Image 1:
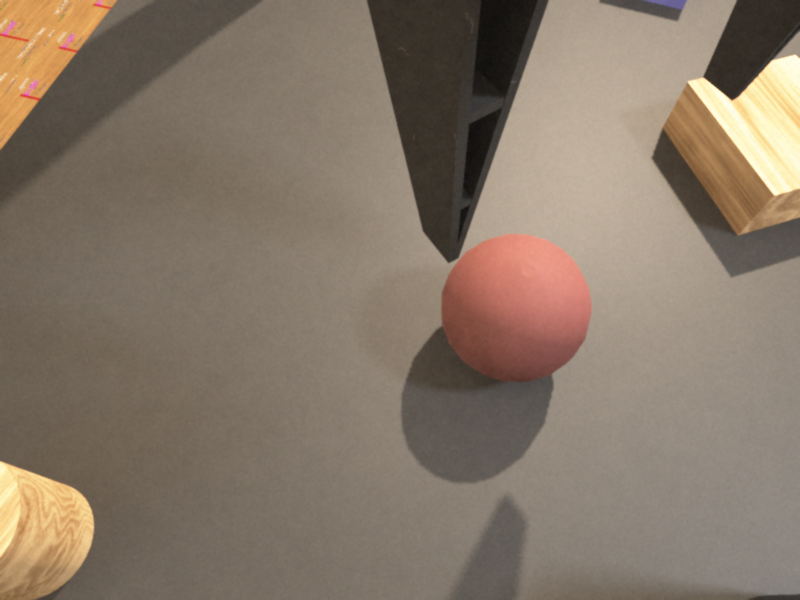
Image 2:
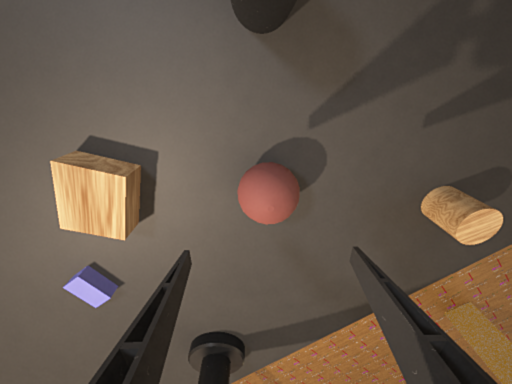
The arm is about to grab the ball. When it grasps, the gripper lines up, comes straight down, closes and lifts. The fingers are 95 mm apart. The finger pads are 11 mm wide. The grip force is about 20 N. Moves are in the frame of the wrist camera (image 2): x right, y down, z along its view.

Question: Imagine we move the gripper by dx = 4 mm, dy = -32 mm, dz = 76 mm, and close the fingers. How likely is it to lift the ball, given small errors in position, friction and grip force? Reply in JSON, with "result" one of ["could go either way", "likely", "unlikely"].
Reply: {"result": "likely"}

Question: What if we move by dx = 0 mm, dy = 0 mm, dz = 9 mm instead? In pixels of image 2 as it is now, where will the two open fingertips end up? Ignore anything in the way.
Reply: [195, 252] and [344, 249]

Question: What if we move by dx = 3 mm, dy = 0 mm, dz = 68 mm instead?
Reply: [216, 234] and [321, 232]

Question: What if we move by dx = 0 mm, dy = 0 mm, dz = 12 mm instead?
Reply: [196, 251] and [343, 248]

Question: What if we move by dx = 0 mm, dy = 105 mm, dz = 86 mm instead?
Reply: [216, 339] and [313, 336]

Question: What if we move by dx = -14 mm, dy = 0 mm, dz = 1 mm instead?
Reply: [168, 256] and [327, 253]

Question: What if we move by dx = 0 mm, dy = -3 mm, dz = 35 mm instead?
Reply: [204, 239] and [331, 237]

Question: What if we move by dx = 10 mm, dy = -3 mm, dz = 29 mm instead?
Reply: [215, 240] and [347, 238]

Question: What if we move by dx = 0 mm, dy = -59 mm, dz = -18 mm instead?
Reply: [180, 151] and [365, 148]
